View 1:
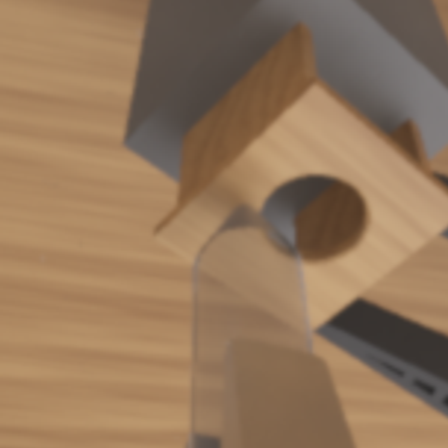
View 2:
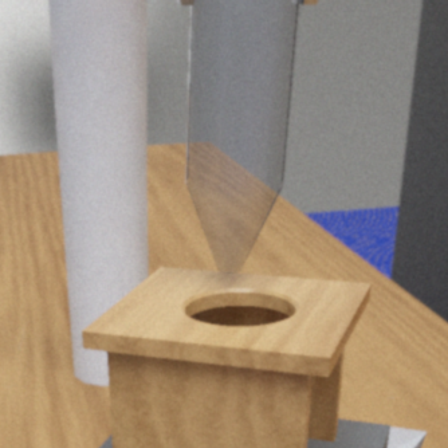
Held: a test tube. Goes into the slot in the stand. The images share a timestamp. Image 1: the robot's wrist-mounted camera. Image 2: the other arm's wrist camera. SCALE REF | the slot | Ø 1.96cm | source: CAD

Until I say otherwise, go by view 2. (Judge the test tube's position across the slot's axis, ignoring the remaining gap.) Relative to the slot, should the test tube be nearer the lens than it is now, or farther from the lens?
Nearer
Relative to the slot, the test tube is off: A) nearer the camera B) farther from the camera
B
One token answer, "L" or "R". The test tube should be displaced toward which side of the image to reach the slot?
R
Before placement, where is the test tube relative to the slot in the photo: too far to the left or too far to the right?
It's too far to the left.
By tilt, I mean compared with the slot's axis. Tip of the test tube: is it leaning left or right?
Left.
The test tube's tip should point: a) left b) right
b
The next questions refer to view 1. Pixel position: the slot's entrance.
(313, 221)
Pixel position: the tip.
(244, 214)
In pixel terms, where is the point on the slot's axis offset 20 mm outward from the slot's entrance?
(321, 296)
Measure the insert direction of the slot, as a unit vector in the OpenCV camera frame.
[-0.07, -0.67, 0.74]
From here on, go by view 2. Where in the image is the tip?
(229, 269)
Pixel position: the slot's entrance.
(239, 306)
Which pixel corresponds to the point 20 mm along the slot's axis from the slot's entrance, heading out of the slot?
(242, 188)
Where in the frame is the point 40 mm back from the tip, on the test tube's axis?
(243, 26)
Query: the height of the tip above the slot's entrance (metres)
0.0028 m
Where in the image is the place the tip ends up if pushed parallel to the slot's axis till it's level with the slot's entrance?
(229, 284)
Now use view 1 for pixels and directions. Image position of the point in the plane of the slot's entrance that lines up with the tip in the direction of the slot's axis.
(244, 204)
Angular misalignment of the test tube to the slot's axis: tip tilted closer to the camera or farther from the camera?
farther
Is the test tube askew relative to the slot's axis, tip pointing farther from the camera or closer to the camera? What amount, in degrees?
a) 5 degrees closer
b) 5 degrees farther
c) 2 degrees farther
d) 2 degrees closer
c
